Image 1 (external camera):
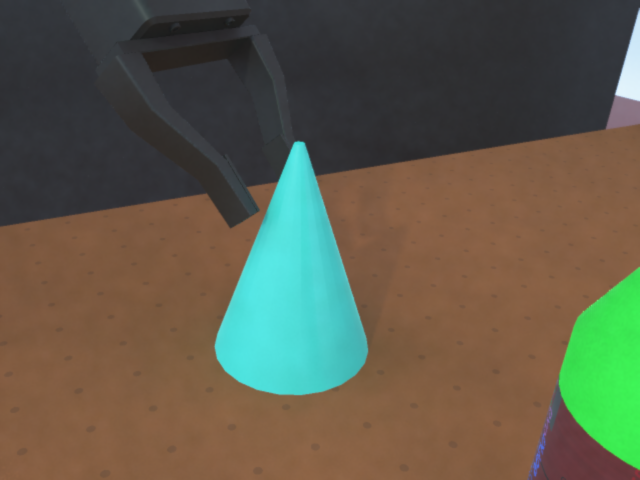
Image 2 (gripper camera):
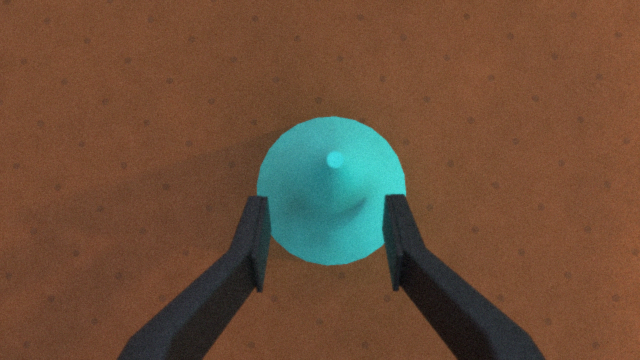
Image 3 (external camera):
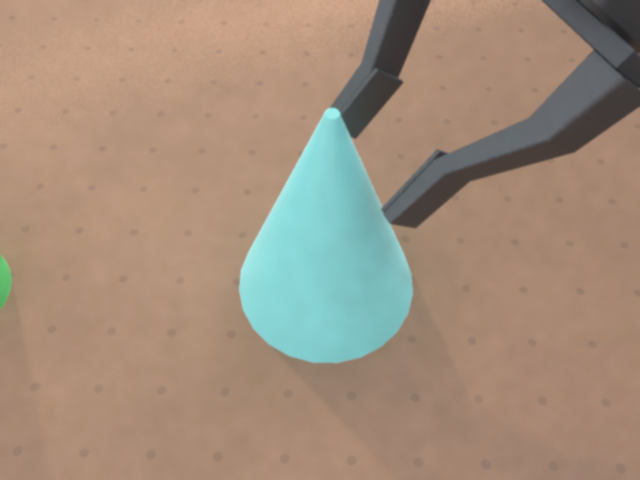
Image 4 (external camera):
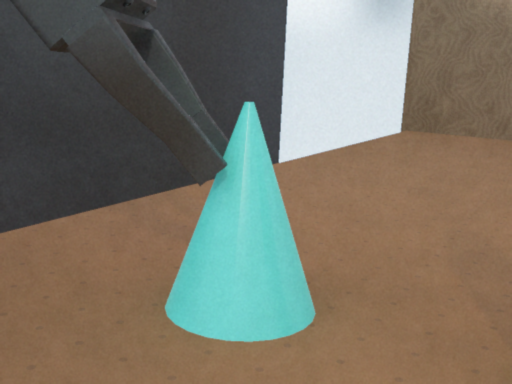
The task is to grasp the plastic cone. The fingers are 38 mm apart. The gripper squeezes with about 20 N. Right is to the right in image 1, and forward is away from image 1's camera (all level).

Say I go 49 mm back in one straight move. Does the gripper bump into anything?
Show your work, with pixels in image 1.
Path of the gripper's tip: (275, 203) to (267, 255)
Height above the table: 71 mm to 71 mm
After 12 mm, a finger hits the plastic cone at (307, 194).
Answer: Yes
